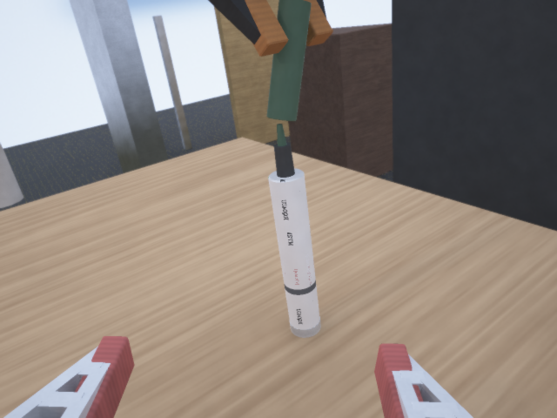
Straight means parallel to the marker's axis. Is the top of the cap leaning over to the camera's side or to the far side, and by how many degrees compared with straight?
To the far side, 7 degrees.

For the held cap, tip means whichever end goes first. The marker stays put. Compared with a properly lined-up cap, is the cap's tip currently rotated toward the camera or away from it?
The tip is rotated 7° toward the camera.

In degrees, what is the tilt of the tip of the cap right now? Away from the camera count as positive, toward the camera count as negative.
-7°

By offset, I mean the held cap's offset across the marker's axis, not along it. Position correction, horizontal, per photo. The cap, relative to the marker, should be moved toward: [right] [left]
Left

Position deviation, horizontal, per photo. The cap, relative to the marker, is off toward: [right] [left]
Right

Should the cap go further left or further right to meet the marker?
left

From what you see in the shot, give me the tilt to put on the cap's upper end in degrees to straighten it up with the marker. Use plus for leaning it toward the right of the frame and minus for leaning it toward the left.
-14°

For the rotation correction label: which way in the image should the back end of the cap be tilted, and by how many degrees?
Left, 14°
